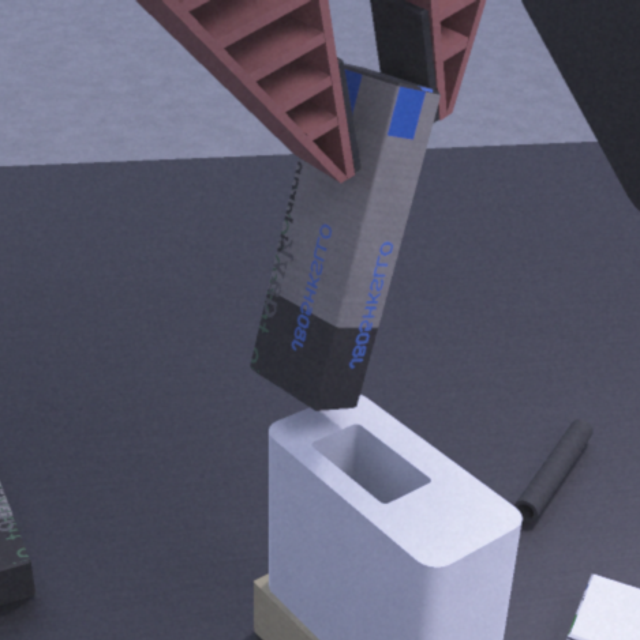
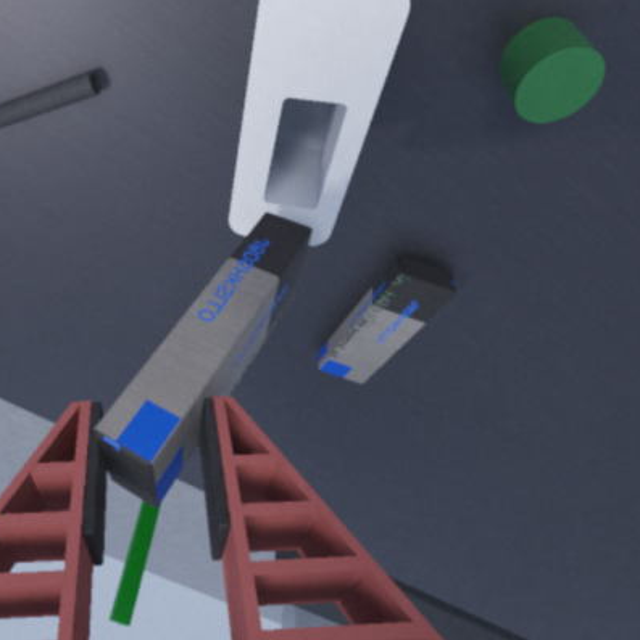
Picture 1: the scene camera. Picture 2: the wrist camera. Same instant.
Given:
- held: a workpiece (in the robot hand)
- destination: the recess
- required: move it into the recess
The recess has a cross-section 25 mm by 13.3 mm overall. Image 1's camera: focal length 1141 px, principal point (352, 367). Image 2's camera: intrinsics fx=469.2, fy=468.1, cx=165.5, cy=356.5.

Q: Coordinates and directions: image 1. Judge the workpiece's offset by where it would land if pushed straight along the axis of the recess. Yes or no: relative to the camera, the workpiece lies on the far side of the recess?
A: Yes
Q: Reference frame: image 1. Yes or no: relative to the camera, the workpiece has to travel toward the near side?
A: Yes
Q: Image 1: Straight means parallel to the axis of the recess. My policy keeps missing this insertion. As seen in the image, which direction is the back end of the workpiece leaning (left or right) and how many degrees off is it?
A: Right, 12 degrees
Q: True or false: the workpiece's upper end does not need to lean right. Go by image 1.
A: true
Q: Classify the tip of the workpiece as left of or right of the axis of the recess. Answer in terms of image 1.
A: Left
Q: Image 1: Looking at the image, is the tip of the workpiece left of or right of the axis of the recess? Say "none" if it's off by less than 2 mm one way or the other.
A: Left
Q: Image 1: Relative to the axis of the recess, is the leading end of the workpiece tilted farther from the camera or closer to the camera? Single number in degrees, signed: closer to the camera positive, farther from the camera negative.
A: 16
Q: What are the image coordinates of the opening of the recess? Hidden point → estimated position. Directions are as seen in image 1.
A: (370, 462)
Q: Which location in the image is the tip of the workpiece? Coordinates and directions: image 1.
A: (301, 388)
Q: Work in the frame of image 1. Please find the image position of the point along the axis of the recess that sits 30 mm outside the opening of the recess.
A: (377, 340)
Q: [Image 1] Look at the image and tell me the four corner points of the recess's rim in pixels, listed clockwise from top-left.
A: (308, 443), (357, 422), (433, 481), (384, 505)
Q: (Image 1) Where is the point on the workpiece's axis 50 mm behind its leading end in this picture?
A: (358, 165)
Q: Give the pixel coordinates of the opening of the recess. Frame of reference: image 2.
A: (301, 158)
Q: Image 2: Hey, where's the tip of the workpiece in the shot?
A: (281, 255)
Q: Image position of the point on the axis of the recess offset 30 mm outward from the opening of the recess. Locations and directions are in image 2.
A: (291, 238)
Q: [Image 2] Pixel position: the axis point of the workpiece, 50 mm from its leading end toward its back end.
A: (179, 400)
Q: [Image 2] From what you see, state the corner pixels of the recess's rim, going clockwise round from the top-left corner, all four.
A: (283, 96), (349, 104), (316, 210), (262, 202)
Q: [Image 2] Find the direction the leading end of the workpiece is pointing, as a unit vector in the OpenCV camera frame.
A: [0.54, -0.70, 0.47]
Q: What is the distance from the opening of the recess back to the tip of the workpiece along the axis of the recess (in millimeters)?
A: 5.9 mm
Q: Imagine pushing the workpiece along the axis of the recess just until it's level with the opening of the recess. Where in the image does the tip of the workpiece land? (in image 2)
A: (283, 241)
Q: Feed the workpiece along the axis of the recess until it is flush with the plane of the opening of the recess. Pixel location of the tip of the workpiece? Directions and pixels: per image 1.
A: (301, 410)
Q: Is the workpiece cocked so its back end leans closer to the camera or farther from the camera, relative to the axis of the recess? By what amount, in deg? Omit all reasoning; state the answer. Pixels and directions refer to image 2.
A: Farther, 2°
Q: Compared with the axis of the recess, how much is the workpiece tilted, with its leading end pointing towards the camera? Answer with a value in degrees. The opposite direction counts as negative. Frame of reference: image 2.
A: 2
